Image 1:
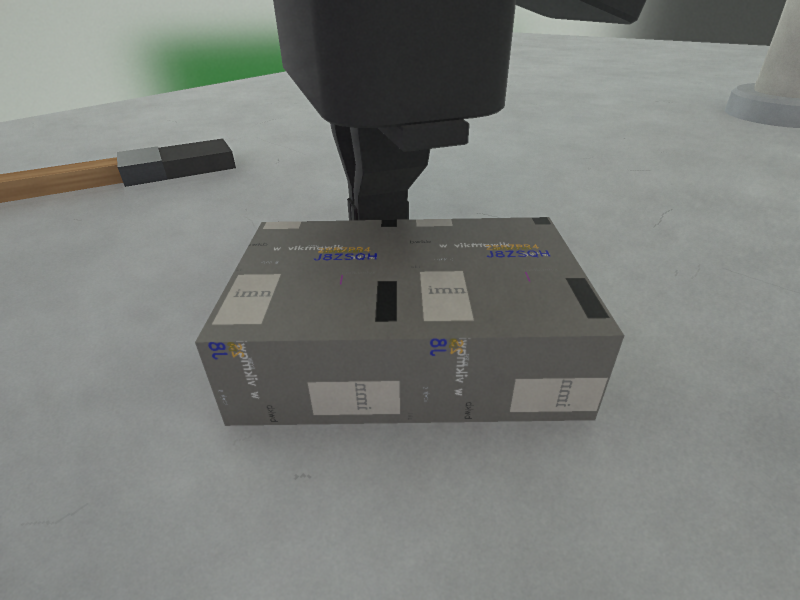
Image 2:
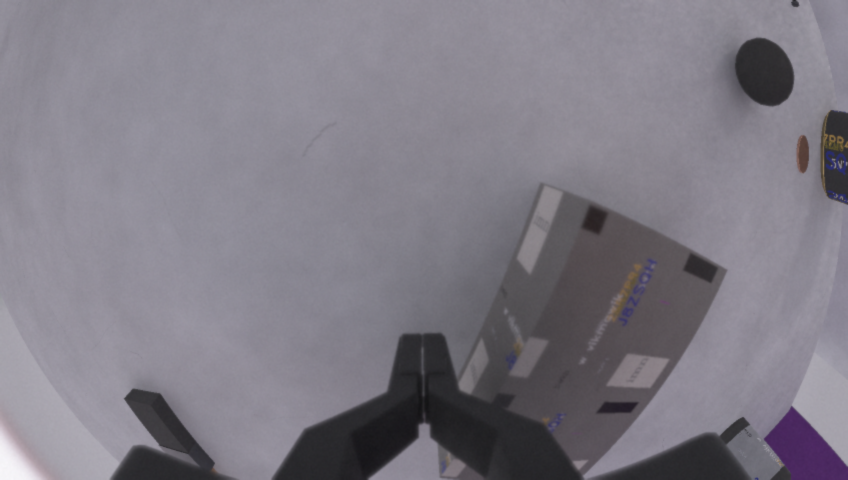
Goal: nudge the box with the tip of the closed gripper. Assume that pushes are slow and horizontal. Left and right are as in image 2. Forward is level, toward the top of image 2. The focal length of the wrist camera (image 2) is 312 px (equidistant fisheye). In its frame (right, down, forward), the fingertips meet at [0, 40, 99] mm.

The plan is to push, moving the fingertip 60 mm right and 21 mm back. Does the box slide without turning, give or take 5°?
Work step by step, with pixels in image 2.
The push goes from [422, 360] to [570, 388].
In image 2, it goes mostly right.
The center of mass is at [575, 365]. Projected to the push's height, it's at [573, 361].
The push's line passes below the center of mass.
Pushing right, below the center of mass, turns it counterclockwise.
Answer: No.

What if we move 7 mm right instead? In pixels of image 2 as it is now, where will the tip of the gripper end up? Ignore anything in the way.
[443, 359]

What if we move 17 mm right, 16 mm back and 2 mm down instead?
[469, 388]

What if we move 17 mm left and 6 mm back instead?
[374, 372]

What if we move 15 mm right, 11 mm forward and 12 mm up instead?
[474, 356]
